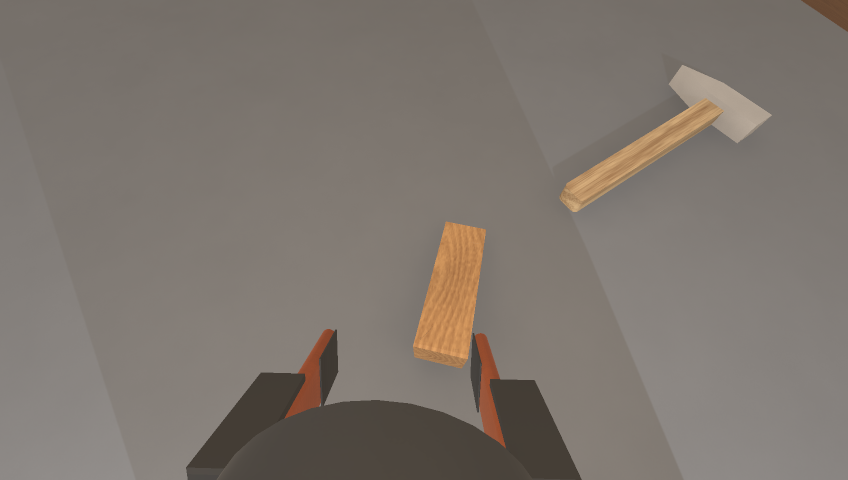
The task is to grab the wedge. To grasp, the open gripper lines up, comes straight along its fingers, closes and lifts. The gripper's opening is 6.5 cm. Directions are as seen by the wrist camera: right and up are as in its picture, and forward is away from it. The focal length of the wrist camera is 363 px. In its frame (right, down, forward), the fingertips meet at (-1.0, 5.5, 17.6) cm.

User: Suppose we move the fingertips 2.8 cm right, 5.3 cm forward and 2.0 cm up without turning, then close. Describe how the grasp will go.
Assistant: It's held firmly, and lifts cleanly.

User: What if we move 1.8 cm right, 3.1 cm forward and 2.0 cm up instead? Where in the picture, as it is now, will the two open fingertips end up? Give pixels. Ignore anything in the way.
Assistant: (381, 299) and (495, 302)

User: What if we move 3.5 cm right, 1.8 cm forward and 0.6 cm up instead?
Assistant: (410, 330) and (532, 333)

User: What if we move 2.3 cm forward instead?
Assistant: (347, 337) and (465, 341)

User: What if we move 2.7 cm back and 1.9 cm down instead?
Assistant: (322, 417) and (479, 422)

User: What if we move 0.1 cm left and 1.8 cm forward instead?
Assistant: (343, 340) and (465, 344)

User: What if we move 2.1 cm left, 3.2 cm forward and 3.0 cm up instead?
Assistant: (313, 281) and (427, 284)

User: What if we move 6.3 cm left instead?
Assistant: (207, 350) and (340, 354)
